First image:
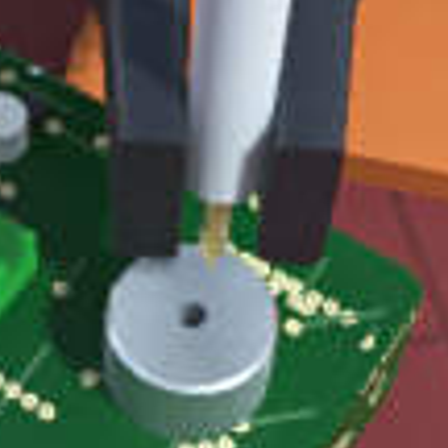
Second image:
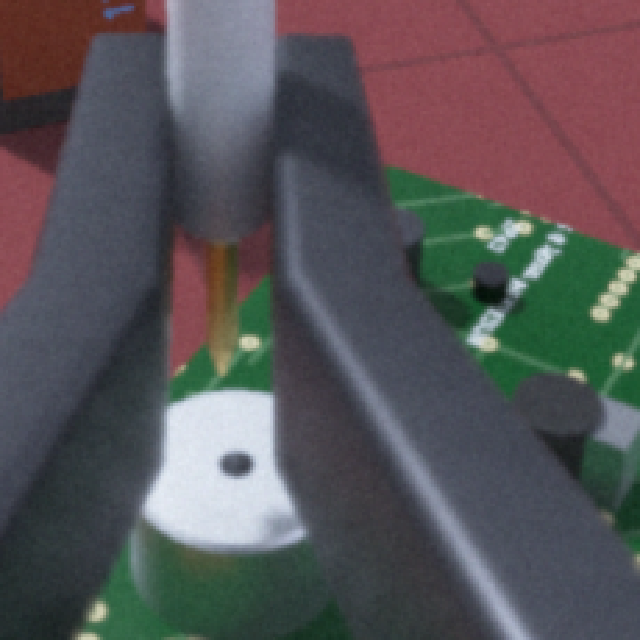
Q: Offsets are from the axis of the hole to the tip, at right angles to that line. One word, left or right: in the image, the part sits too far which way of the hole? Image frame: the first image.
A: right
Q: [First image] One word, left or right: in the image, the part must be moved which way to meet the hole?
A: left
